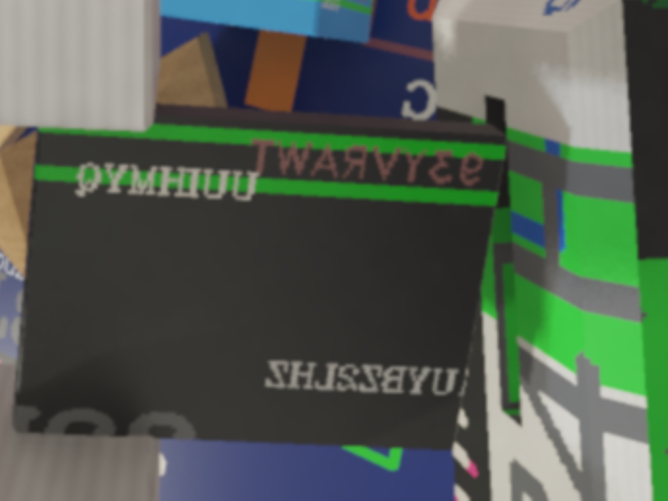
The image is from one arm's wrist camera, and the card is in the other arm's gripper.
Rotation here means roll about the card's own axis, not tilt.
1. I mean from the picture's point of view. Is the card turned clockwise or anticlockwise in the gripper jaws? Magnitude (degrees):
clockwise, 6°

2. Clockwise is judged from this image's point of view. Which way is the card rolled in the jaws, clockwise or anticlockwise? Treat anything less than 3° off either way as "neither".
clockwise
